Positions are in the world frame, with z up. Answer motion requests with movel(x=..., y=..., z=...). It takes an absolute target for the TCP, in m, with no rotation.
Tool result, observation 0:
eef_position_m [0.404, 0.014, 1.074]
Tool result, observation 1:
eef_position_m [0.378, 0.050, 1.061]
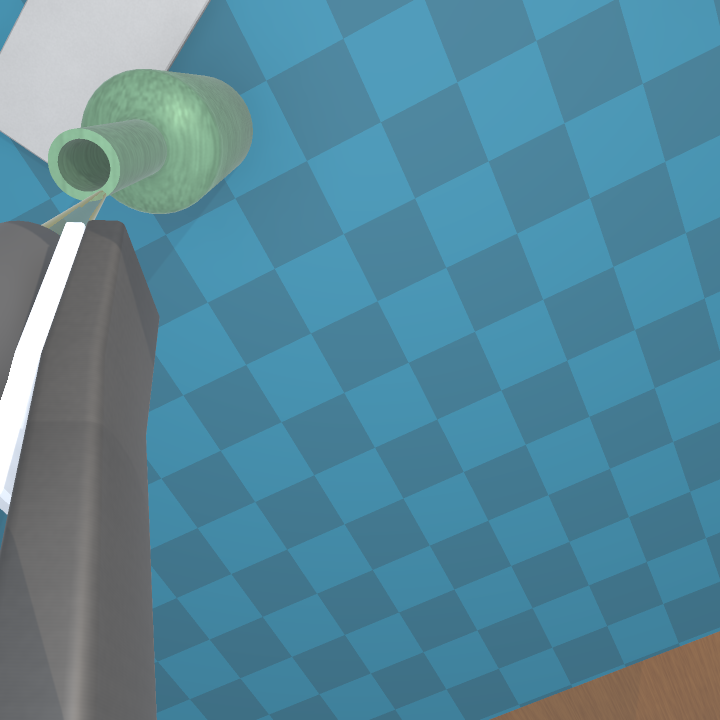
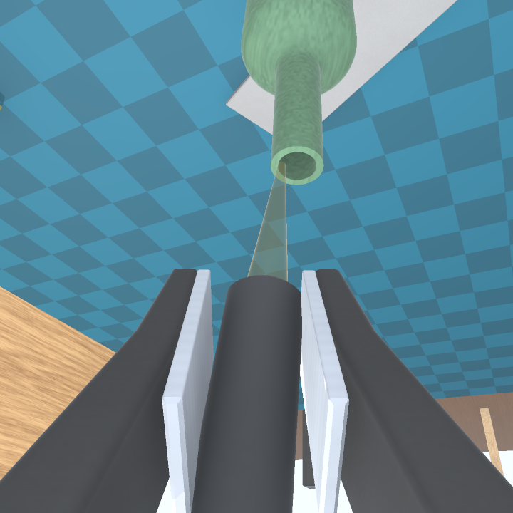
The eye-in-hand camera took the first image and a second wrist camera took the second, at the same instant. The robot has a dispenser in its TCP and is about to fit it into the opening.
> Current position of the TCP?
[0.378, 0.050, 1.061]

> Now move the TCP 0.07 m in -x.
movel(x=0.308, y=0.050, z=1.061)

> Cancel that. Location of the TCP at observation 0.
[0.404, 0.014, 1.074]
